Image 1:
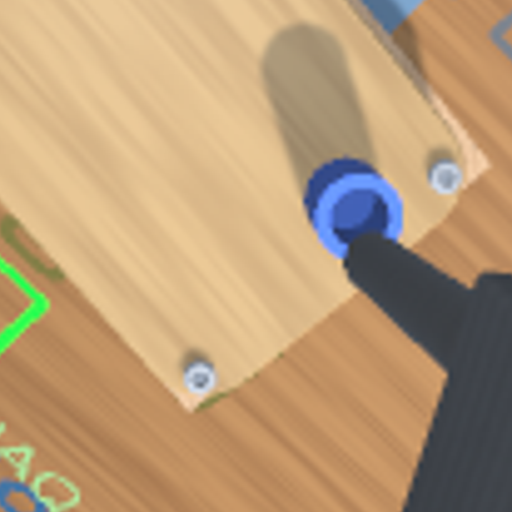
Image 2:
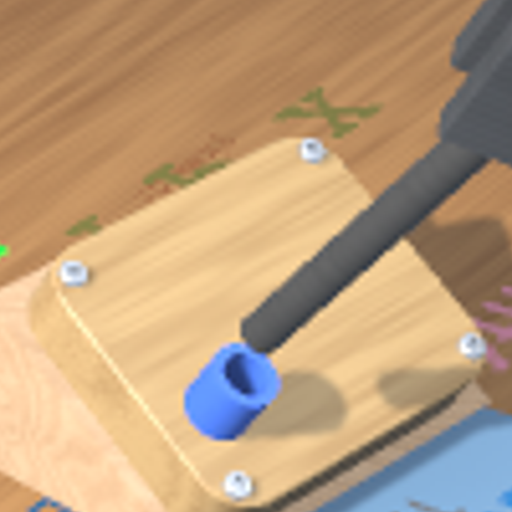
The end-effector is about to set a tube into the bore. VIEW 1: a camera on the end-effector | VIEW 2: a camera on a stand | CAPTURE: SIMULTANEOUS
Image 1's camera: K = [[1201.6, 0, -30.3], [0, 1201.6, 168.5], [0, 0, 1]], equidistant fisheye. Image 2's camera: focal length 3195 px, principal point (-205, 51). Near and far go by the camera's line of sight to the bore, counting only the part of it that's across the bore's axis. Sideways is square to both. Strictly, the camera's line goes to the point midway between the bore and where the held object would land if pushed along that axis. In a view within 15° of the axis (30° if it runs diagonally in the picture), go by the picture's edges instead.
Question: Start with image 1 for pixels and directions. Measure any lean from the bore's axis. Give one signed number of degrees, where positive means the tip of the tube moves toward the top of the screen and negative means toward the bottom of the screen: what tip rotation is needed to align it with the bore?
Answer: 6
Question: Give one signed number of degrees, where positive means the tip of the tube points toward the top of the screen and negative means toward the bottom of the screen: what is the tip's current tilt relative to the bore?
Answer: -6
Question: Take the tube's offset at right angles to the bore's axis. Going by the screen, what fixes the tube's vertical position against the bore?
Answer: Bring it higher
